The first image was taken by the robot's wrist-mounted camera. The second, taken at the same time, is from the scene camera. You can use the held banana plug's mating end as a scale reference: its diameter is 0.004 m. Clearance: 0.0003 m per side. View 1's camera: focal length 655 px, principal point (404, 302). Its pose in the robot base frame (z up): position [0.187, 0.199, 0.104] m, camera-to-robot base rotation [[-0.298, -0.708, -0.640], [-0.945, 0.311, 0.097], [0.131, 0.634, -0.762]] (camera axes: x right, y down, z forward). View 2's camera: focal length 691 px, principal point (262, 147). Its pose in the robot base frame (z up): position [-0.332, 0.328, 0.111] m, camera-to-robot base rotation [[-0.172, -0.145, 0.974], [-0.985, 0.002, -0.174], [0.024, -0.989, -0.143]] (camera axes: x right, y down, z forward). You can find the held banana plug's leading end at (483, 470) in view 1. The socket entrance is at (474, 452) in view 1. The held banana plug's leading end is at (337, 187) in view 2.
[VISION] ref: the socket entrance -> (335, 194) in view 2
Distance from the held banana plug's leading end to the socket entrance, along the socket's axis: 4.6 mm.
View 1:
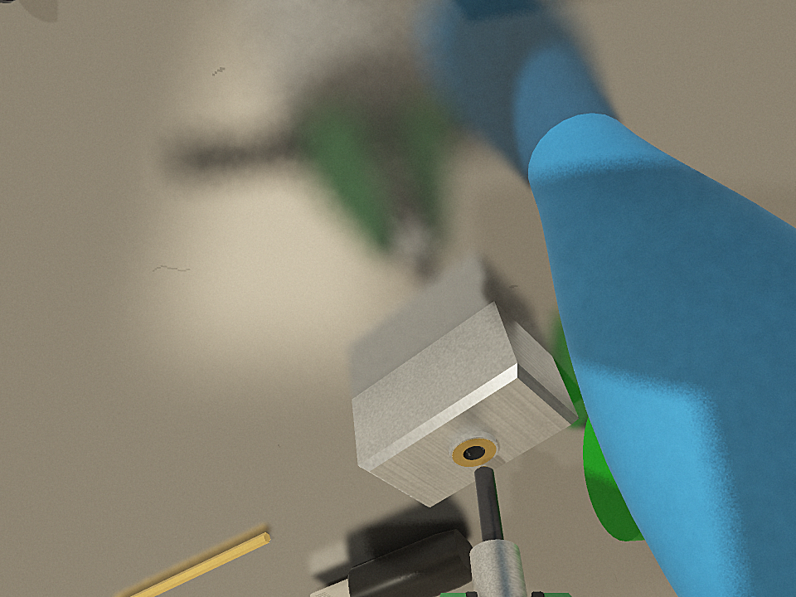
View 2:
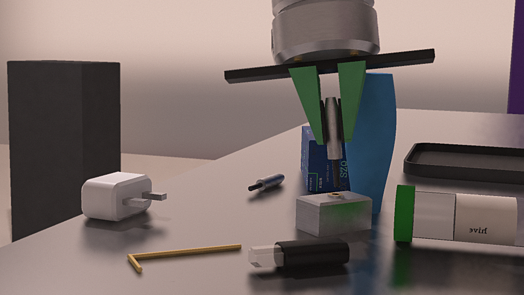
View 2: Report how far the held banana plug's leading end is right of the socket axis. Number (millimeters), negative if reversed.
+1.0
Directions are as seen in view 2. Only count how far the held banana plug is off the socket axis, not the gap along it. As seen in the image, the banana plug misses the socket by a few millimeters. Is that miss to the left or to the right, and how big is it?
To the right, 1.0 mm
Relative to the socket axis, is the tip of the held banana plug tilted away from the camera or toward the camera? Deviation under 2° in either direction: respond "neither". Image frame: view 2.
neither
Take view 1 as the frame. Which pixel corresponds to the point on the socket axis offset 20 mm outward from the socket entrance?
(497, 540)
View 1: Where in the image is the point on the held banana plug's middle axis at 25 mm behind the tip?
(499, 590)
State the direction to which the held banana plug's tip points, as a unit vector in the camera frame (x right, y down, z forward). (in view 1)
[-0.02, -0.63, 0.78]
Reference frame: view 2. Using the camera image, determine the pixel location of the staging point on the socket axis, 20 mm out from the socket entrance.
(336, 162)
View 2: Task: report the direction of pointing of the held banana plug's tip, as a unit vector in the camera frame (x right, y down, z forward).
[0.09, 0.99, 0.12]
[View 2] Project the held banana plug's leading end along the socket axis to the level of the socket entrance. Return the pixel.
(337, 194)
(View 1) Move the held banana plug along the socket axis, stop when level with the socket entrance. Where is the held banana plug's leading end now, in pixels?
(478, 452)
